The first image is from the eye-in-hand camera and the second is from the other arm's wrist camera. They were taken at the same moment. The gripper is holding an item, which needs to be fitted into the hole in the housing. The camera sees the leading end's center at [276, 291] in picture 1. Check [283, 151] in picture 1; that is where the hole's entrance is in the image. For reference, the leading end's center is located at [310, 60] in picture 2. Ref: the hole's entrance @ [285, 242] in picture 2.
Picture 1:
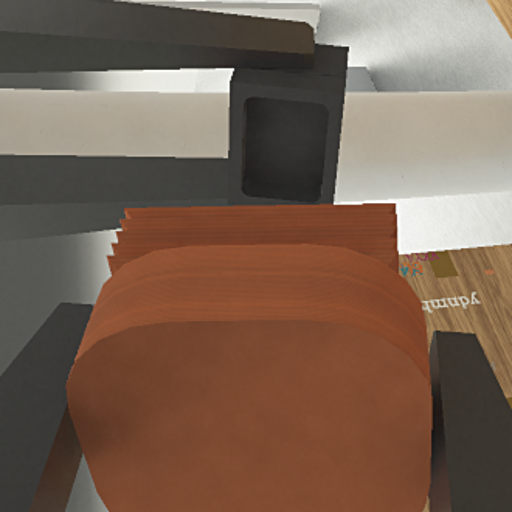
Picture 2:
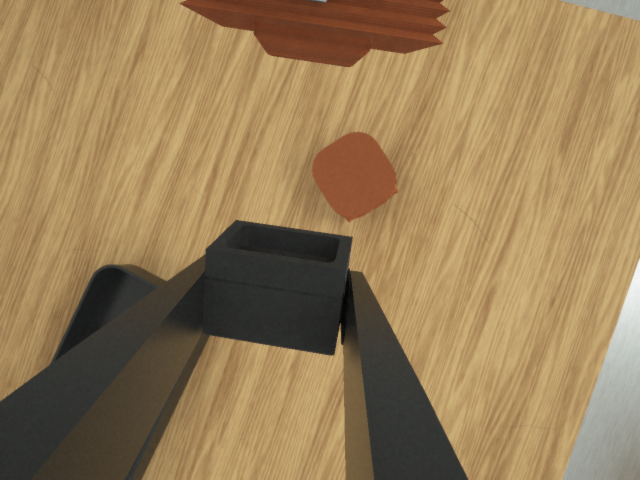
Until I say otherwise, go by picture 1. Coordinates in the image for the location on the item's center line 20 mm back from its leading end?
[266, 374]

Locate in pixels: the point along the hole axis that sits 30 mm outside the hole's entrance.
[268, 232]

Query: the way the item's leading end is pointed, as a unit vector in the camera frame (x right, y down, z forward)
[0.01, -0.57, 0.82]

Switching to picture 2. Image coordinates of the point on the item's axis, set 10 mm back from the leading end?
[315, 16]

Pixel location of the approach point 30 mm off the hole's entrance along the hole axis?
[296, 128]

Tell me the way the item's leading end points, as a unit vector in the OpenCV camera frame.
[-0.14, 0.95, 0.29]

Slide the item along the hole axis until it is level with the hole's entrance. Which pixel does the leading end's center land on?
[292, 239]

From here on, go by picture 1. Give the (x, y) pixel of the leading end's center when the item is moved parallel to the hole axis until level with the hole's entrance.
[297, 157]

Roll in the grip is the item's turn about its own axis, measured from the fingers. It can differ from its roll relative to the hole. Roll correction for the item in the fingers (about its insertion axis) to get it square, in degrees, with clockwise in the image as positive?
7°

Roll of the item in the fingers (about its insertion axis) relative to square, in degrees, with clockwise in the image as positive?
-7°

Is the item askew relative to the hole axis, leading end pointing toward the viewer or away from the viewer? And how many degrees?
1 degree toward

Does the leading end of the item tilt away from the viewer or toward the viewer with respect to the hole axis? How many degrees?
1 degree toward

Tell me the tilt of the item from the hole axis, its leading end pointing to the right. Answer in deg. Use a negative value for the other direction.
-1

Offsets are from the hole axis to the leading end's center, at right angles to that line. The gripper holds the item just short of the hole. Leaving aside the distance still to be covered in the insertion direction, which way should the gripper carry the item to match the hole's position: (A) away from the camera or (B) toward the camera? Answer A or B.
B

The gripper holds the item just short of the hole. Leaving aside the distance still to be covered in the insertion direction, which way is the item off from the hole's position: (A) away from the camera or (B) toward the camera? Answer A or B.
A

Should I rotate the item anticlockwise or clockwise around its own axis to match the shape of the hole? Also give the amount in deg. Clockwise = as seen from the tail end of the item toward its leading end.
7 degrees clockwise

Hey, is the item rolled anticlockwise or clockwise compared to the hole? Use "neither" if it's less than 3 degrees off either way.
anticlockwise
